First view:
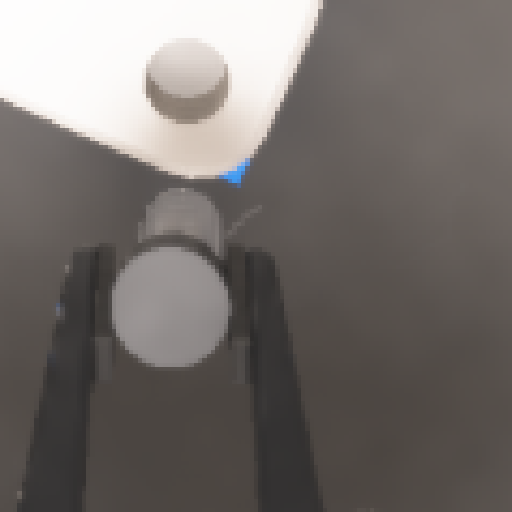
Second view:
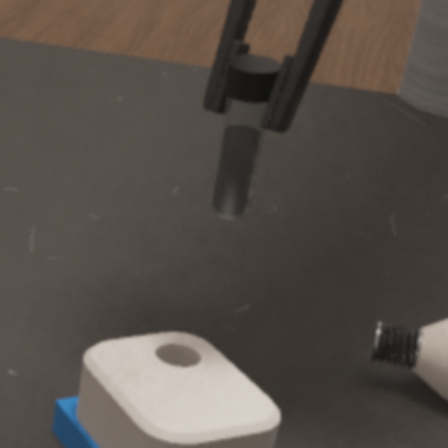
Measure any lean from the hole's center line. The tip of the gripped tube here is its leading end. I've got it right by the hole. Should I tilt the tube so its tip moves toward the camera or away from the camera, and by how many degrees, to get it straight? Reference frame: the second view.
Tip toward the camera, 5°

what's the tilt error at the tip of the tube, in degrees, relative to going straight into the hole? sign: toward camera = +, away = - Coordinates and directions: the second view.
-5°

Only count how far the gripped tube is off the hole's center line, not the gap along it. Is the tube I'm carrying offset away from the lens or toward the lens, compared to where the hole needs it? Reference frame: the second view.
It's offset away from the lens.

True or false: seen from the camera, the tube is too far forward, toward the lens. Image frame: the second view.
False

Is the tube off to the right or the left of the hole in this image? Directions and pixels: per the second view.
The right

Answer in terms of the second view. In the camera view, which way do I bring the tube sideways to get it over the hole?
To the left
